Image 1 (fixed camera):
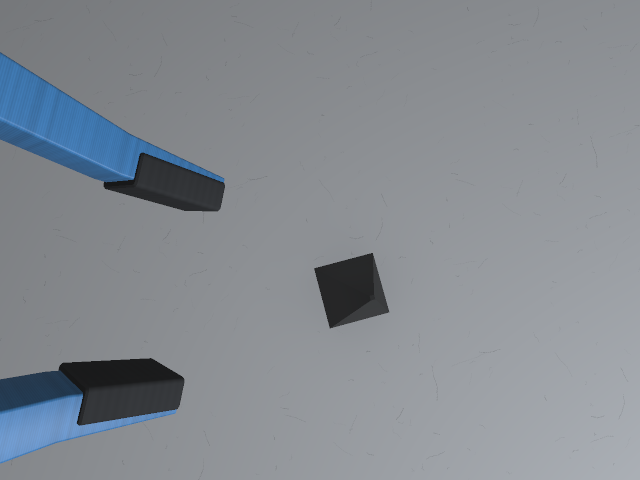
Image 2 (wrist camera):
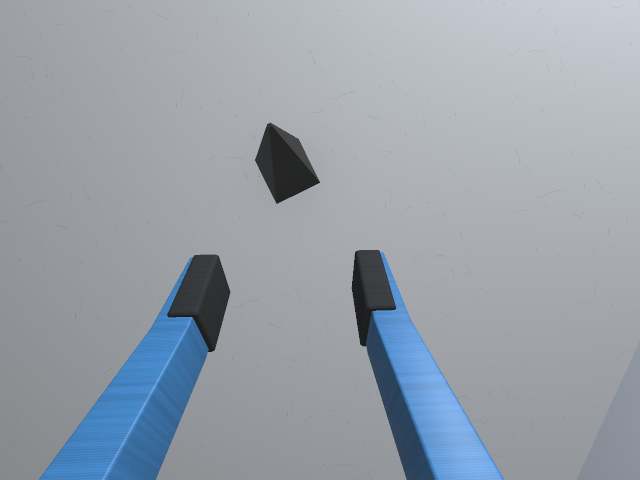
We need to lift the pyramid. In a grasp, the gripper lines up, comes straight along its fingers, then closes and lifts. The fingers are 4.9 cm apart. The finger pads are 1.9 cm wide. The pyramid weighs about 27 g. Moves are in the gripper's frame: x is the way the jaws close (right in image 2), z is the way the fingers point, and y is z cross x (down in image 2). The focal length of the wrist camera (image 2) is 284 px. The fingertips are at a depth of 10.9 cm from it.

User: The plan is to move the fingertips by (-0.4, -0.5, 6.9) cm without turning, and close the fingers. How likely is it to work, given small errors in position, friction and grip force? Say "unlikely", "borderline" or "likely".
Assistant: borderline
